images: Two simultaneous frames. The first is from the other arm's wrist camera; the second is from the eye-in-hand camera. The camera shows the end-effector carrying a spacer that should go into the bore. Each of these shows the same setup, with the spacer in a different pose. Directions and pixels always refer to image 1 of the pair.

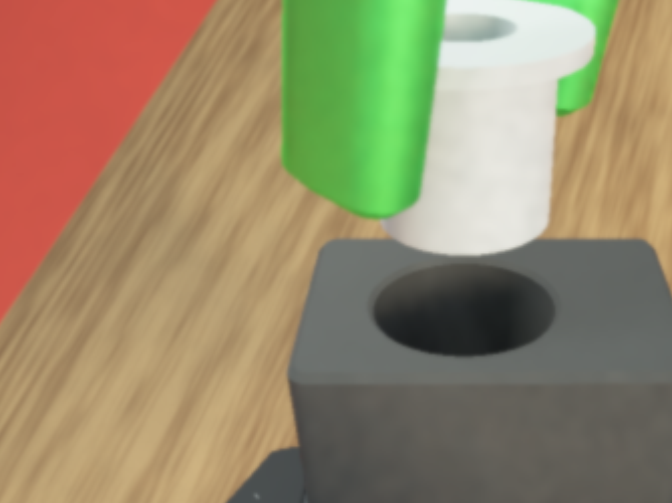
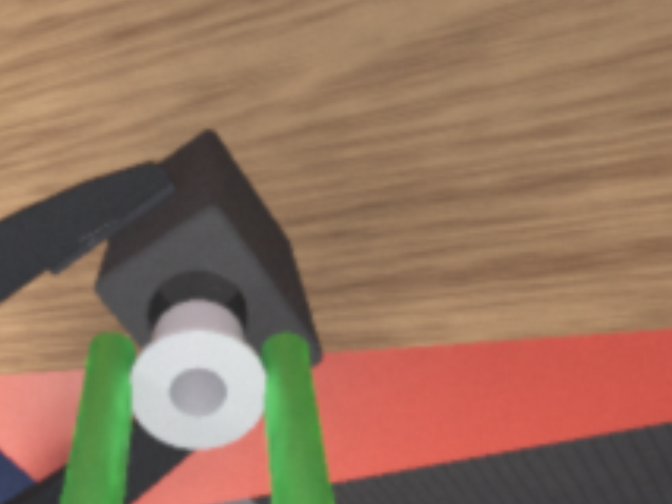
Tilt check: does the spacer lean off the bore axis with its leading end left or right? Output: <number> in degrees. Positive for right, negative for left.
0

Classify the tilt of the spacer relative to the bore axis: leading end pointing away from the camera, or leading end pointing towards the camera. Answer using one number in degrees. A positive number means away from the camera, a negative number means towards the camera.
0

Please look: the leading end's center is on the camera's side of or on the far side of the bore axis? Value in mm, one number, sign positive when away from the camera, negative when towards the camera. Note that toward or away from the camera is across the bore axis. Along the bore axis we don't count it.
0.0

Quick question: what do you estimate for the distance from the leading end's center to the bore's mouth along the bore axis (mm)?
11.8 mm

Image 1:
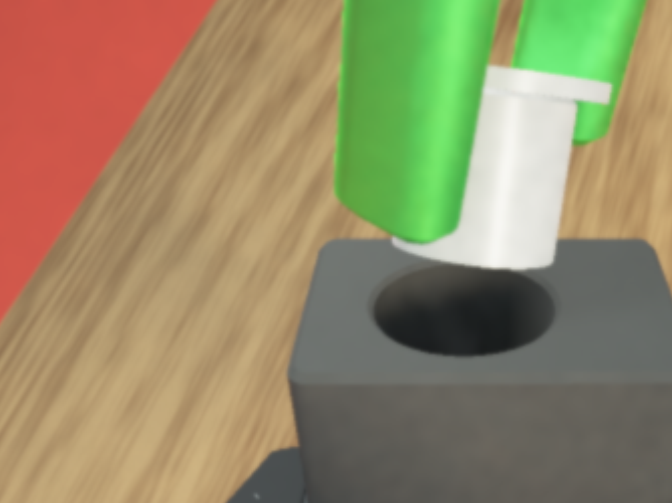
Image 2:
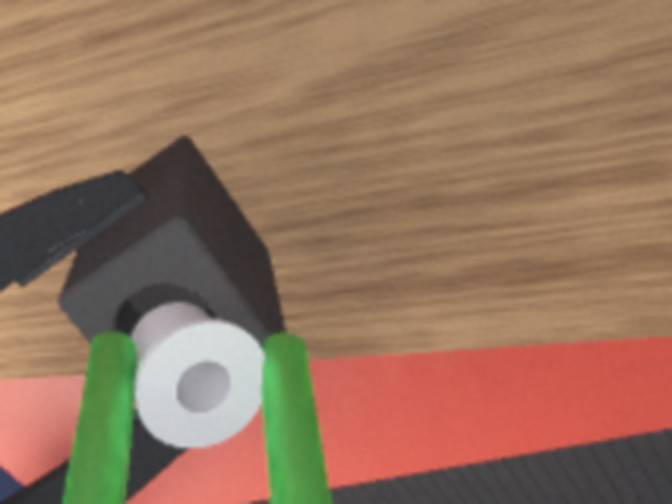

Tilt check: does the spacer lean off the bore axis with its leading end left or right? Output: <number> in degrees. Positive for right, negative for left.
-7

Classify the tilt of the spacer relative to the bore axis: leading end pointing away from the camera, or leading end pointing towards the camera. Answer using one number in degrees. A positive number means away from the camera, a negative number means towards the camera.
-18

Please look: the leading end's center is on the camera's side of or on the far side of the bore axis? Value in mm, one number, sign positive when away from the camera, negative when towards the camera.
1.7

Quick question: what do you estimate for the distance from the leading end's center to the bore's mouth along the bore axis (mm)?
6.4 mm

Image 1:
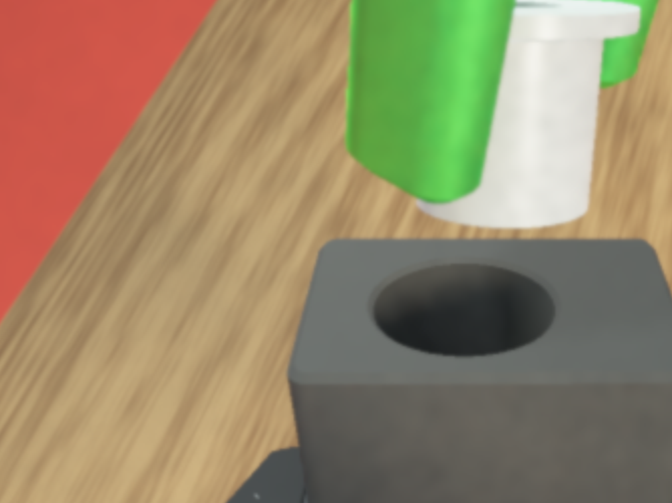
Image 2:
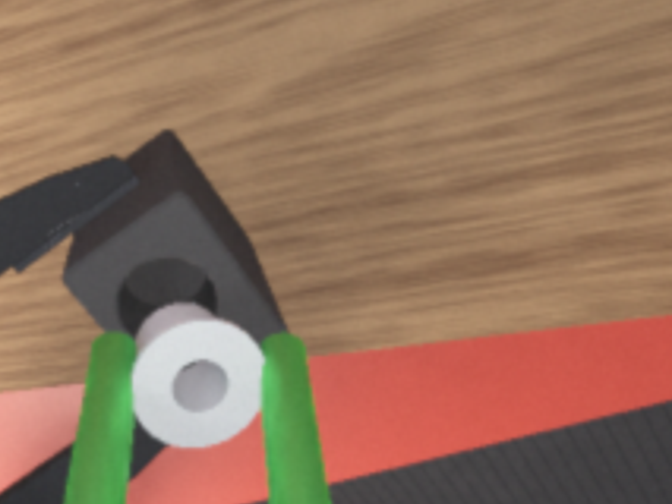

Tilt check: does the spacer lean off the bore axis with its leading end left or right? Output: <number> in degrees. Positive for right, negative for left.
-1

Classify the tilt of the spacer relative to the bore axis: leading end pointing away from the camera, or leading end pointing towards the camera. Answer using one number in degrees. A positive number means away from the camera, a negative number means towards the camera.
-9

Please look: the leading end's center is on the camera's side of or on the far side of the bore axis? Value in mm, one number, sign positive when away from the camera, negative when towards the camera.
-0.4

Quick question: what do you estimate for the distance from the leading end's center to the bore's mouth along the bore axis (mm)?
13.6 mm

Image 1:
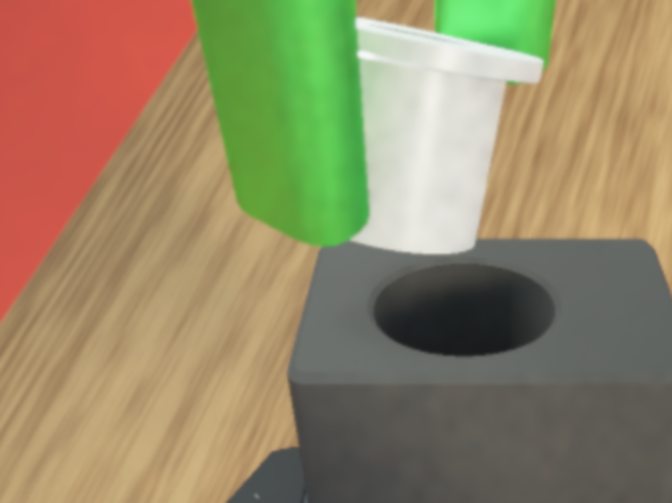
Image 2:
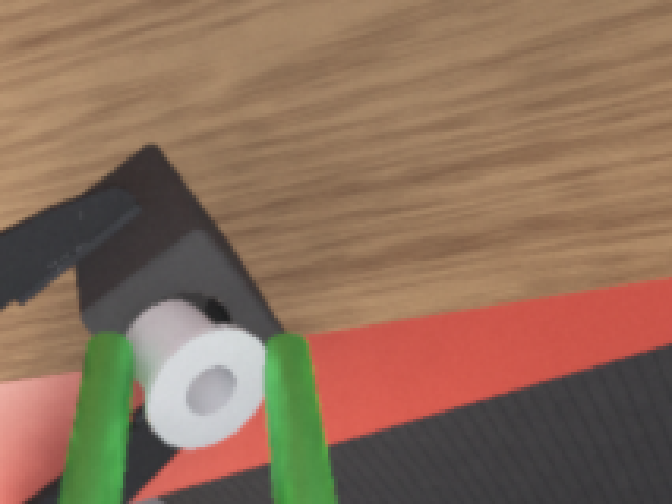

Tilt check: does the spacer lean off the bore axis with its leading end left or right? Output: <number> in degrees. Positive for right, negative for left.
-11

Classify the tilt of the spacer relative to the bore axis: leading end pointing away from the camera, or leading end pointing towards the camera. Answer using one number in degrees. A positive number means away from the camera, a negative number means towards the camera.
-12

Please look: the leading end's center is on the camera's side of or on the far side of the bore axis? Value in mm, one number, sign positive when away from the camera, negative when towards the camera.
-1.6

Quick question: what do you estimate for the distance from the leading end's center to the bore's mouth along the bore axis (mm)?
11.3 mm
